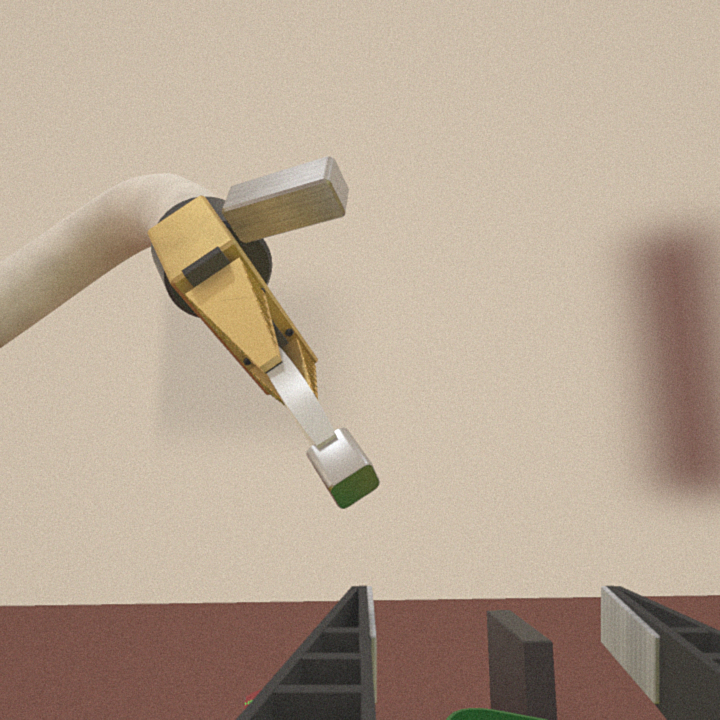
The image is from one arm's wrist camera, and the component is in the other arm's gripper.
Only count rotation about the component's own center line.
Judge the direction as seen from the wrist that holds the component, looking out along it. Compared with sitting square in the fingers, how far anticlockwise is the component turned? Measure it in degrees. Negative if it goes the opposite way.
+7
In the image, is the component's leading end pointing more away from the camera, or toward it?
Toward
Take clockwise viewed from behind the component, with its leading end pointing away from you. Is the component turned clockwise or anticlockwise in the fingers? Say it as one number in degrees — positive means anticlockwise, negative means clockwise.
+7
